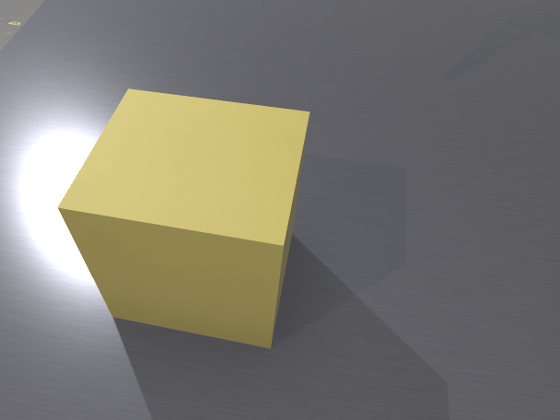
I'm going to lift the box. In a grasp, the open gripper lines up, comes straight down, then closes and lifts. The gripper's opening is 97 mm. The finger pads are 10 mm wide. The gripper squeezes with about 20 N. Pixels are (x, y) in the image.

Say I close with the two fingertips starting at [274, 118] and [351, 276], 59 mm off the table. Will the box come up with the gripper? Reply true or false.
false
